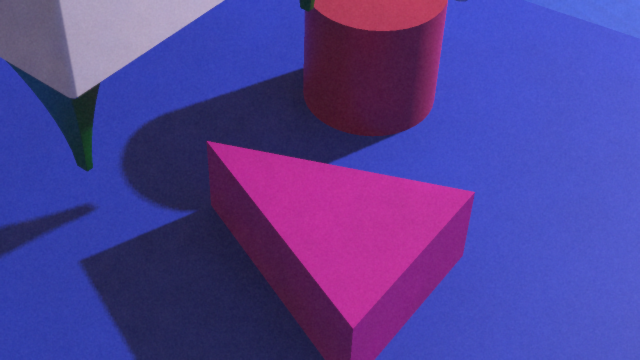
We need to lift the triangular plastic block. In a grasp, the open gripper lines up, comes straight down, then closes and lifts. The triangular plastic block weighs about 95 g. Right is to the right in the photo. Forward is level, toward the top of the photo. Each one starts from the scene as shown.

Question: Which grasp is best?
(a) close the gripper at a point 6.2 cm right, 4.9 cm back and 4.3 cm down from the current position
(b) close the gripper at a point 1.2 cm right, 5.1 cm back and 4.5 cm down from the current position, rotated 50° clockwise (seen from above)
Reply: (a)
